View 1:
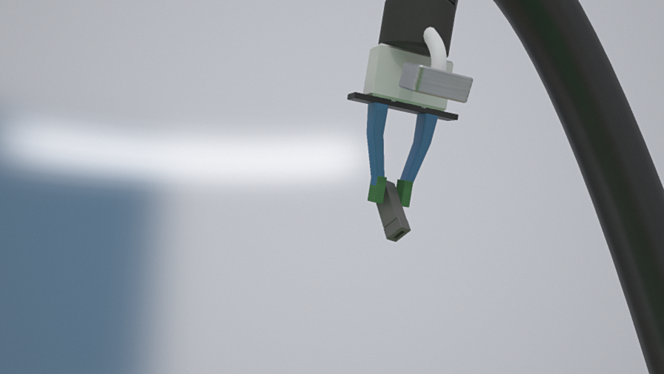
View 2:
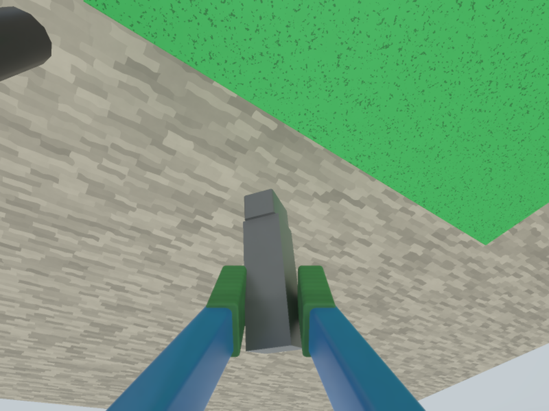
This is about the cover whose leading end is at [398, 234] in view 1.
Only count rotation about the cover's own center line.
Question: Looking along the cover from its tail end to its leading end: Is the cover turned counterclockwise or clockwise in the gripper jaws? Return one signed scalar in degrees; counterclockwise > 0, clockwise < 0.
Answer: 19

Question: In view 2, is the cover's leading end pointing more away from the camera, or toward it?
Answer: away

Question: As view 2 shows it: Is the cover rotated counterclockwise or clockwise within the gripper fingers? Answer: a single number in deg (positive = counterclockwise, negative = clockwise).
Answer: 19

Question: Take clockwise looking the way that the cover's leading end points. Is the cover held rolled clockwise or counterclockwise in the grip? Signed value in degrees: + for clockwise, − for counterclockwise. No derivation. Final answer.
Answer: -19

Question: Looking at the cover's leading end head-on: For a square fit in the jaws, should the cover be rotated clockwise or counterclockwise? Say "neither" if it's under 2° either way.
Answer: counterclockwise

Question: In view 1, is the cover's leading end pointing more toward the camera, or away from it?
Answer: toward
